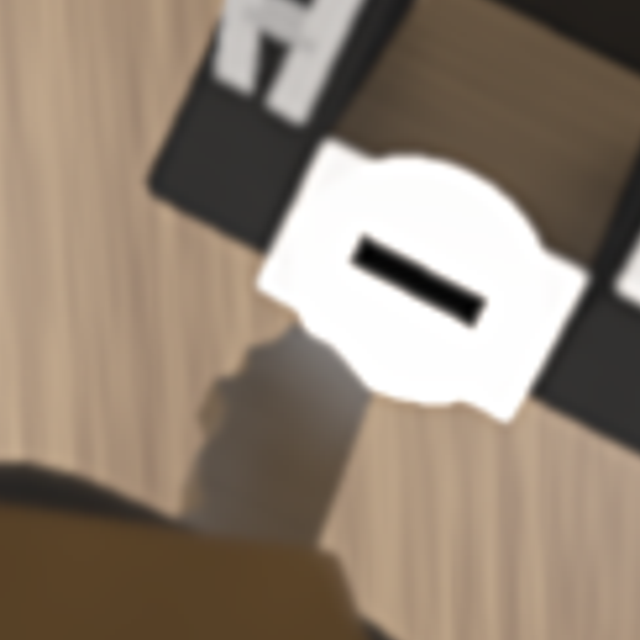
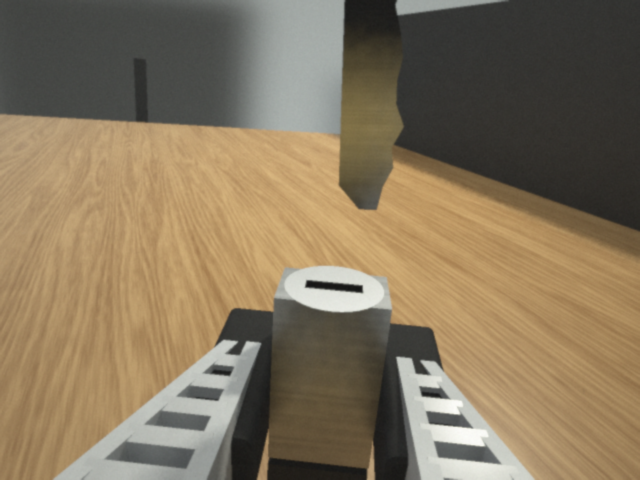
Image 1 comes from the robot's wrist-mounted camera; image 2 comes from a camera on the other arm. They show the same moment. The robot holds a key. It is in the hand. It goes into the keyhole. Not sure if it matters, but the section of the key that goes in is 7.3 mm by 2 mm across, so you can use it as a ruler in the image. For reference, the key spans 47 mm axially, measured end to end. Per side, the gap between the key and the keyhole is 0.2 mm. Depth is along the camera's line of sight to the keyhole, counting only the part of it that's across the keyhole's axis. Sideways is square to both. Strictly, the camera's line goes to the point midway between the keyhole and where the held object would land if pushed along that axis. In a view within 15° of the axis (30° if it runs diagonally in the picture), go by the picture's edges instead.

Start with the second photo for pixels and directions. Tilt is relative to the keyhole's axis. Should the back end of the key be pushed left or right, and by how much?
Right, 3°

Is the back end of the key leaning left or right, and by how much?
Left, 3°

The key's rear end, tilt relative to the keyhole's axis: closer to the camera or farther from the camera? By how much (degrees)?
closer, 7°

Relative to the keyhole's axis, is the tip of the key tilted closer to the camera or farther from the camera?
farther

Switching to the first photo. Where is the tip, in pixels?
x=307, y=348

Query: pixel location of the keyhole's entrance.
x=418, y=281

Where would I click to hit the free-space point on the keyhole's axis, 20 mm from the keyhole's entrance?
x=321, y=465

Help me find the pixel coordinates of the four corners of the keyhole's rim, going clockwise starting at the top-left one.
x=361, y=226, x=495, y=297, x=475, y=335, x=342, y=264

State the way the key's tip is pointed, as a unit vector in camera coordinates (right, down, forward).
[0.22, -0.25, 0.94]

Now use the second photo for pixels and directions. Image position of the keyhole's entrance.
x=334, y=286

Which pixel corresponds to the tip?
x=367, y=206

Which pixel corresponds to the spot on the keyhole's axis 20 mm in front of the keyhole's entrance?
x=348, y=133

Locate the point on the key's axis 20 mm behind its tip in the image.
x=379, y=26

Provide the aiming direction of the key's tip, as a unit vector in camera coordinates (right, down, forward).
[-0.01, 0.89, 0.46]

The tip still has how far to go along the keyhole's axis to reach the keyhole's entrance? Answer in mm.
11.4 mm

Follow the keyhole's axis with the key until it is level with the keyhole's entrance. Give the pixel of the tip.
x=358, y=289

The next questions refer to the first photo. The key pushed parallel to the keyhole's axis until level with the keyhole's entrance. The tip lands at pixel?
x=363, y=251

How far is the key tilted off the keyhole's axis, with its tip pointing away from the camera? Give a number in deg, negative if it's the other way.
7

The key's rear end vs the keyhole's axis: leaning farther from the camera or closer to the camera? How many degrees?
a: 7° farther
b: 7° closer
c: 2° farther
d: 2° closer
b

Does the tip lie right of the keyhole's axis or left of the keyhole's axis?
left
